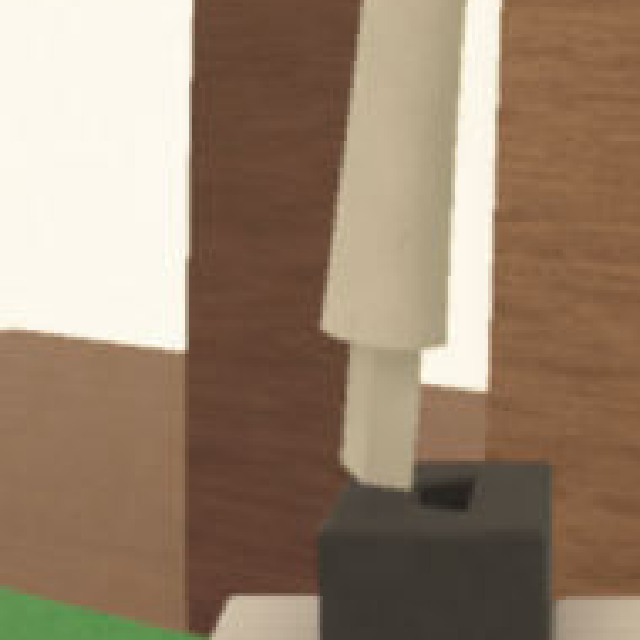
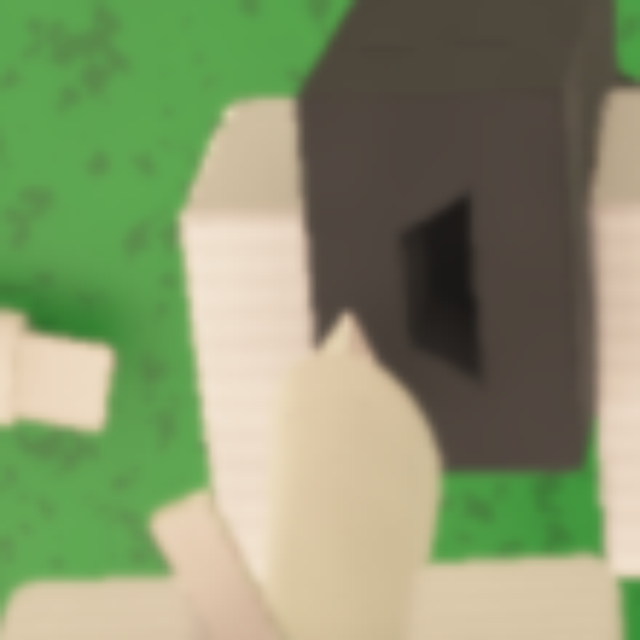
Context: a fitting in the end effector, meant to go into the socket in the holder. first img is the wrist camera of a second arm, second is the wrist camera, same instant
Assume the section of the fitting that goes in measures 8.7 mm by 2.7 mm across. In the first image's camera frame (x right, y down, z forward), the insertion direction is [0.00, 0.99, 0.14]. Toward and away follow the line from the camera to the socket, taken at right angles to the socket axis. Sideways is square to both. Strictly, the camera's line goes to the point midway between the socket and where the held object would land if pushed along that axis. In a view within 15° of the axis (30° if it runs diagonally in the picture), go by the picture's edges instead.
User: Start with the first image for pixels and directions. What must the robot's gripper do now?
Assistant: Swing the fitting's tail end 6° to the left, pivoting on its leading end. Turn it 21° clockwise, as seen from its tail end. Shift the fitting 4.6 mm to the right and 4.3 mm further from the camera. Then slide it straight in.
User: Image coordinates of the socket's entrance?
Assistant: (442, 492)
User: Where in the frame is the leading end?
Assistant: (372, 473)
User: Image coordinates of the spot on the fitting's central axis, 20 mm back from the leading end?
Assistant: (399, 165)
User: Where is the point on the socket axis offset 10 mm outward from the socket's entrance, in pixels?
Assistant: (441, 345)
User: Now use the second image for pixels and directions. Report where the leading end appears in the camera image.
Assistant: (361, 390)
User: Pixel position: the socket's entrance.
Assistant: (439, 289)
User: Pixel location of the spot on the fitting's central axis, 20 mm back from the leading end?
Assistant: (347, 535)
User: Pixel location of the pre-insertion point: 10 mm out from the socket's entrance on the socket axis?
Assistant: (416, 353)
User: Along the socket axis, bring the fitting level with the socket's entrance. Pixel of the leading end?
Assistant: (367, 375)
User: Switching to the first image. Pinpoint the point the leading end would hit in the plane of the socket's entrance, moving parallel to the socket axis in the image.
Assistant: (373, 508)
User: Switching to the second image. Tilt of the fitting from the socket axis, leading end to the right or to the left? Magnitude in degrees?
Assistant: 5° left
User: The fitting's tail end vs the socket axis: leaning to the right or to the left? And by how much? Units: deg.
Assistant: 5° right
